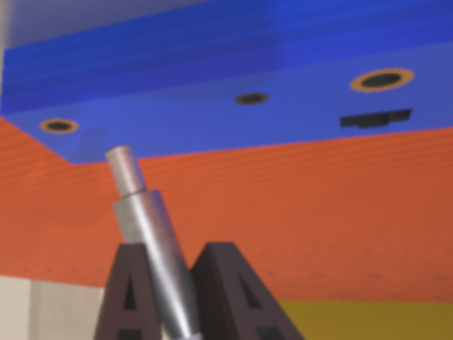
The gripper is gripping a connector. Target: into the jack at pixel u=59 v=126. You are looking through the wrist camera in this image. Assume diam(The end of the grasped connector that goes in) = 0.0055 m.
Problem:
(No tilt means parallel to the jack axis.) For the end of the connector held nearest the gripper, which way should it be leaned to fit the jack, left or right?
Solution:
left
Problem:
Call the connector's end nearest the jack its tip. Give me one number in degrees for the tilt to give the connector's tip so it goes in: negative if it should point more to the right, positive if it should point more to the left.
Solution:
-19°
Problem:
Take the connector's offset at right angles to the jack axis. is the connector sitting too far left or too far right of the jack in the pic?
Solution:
too far right
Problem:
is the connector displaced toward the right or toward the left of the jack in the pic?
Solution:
toward the right
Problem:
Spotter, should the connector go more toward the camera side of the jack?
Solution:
No
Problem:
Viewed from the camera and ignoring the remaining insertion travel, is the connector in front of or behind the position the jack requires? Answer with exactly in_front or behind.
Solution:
in_front
